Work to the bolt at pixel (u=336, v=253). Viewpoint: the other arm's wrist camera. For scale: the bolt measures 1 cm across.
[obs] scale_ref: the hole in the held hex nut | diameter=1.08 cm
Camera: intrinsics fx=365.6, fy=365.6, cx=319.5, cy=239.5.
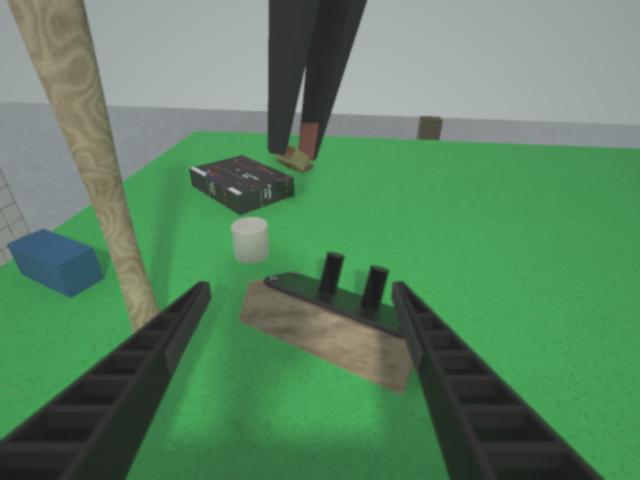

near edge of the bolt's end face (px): [336, 255]
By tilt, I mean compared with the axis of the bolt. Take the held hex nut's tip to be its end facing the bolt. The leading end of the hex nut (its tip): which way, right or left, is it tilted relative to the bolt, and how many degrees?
Left, 12°
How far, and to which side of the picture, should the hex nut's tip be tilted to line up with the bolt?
12° to the right
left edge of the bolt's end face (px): [326, 251]
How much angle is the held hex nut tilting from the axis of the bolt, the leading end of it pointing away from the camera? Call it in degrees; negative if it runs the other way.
-10
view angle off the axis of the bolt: 80°
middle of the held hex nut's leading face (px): [288, 166]
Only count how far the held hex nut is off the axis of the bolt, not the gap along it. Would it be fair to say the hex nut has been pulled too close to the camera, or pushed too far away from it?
pushed
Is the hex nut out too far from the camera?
Yes
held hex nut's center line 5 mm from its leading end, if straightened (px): [290, 156]
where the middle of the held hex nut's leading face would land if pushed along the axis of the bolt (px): [275, 231]
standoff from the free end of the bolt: 37.2 mm
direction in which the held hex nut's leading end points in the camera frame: [-0.42, 0.91, -0.03]
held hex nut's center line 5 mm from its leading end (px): [292, 157]
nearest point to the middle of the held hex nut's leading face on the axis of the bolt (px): [353, 179]
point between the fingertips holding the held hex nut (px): [291, 157]
